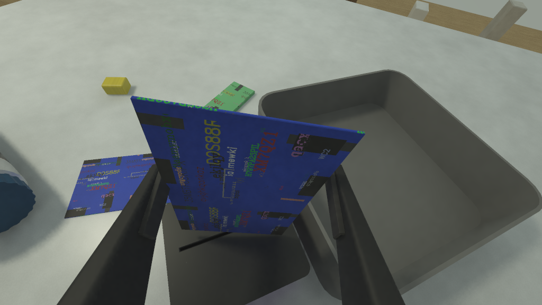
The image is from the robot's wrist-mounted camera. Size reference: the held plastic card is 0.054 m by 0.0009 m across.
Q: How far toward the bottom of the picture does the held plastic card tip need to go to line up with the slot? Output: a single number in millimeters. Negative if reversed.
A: -1
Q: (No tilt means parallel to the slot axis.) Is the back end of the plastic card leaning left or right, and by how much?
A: Right, 7°
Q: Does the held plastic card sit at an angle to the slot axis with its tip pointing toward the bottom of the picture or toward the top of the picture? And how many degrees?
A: down, 3°
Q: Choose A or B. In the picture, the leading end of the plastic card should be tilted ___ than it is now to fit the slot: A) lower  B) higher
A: B
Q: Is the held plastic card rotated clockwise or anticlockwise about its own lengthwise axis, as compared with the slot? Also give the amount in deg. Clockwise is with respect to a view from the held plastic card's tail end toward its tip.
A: clockwise, 21°
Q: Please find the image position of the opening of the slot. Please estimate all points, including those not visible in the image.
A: [229, 231]
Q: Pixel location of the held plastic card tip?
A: [233, 231]
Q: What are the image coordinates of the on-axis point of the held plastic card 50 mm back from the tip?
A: [243, 189]
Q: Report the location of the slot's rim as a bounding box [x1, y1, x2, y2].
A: [181, 215, 273, 250]
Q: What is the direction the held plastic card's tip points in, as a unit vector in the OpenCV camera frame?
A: [-0.21, 0.60, 0.77]
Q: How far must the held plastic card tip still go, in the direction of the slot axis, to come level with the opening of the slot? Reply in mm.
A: 6 mm
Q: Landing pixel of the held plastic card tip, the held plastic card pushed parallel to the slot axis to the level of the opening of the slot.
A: [234, 234]
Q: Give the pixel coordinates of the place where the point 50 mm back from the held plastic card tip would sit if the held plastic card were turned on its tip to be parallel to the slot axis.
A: [224, 194]
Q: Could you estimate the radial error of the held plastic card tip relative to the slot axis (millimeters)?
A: 3 mm
